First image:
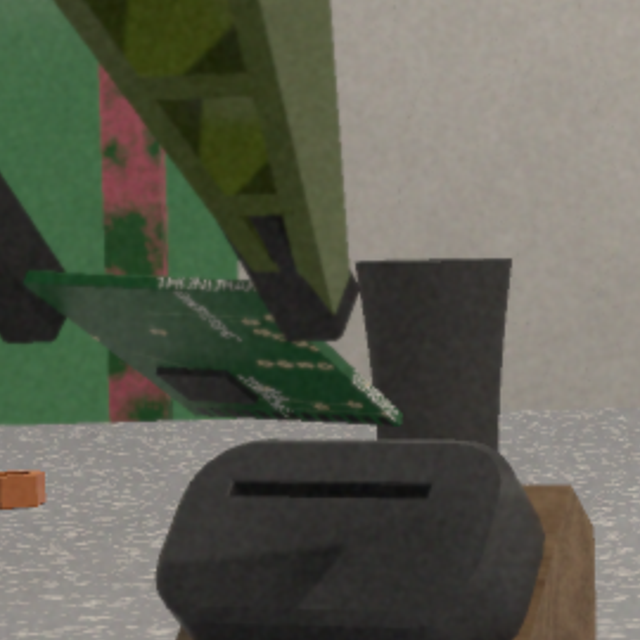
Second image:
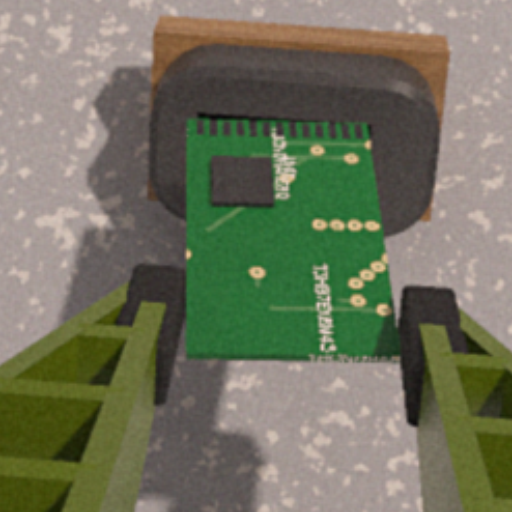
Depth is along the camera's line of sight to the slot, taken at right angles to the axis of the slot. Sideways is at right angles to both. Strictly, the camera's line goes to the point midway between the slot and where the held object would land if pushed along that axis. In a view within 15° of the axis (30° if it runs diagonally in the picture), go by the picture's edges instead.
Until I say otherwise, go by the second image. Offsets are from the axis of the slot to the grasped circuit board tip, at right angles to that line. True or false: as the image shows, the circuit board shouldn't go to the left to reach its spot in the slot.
True

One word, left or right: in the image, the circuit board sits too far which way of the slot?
left

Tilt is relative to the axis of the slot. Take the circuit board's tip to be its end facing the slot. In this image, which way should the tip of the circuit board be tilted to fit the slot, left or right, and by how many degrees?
Right, 6.0 degrees

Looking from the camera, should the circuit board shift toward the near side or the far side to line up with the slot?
Far side

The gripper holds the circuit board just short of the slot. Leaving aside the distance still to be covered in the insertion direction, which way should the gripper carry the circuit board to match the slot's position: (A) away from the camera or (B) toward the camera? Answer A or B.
A

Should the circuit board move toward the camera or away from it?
away

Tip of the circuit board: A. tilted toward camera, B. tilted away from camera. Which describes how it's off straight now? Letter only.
A

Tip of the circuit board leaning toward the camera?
Yes
